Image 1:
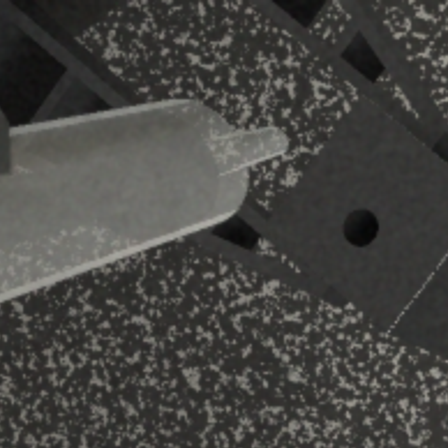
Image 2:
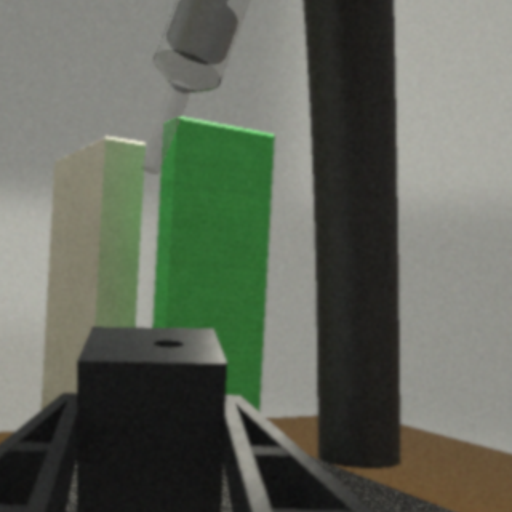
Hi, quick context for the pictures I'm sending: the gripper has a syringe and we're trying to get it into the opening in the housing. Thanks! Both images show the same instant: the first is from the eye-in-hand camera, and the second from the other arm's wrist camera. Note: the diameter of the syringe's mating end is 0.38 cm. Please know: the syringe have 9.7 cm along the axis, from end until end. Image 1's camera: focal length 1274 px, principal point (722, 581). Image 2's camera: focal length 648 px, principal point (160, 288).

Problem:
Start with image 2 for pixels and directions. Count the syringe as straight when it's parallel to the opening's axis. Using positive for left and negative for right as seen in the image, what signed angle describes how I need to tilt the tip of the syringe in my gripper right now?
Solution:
-18°
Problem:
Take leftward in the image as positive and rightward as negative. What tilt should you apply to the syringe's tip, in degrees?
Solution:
-18°
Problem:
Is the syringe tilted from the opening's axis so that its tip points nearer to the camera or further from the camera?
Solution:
Nearer
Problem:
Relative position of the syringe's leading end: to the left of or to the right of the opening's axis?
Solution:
Left
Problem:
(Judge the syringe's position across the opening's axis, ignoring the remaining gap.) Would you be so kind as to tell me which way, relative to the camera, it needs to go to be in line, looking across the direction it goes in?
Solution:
Toward the camera
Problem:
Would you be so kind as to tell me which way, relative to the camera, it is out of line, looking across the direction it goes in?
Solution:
Away from the camera
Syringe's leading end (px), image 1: (275, 140)
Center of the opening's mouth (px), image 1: (360, 227)
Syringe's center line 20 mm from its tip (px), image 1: (181, 165)
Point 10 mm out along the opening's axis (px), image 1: (324, 206)
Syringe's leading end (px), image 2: (149, 170)
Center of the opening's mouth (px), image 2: (168, 343)
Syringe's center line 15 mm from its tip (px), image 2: (180, 88)
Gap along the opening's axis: 28.5 mm
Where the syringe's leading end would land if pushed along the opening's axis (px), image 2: (146, 340)
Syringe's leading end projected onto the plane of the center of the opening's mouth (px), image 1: (387, 213)
